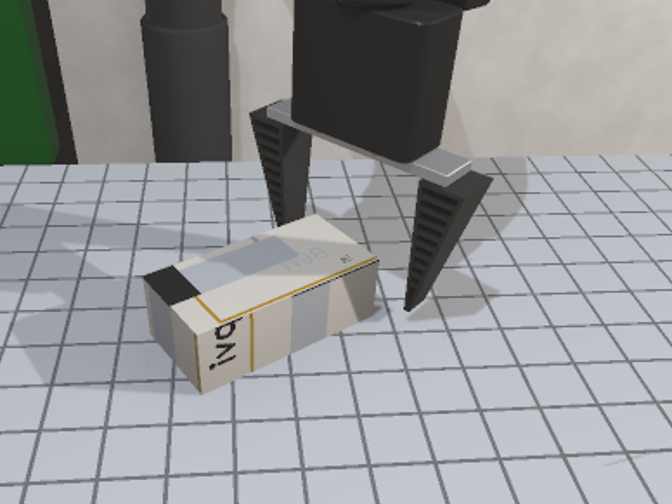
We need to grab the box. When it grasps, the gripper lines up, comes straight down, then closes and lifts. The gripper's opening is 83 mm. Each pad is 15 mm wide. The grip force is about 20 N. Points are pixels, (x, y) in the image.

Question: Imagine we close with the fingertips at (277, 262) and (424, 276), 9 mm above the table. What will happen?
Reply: A finger hits the box on the way in.
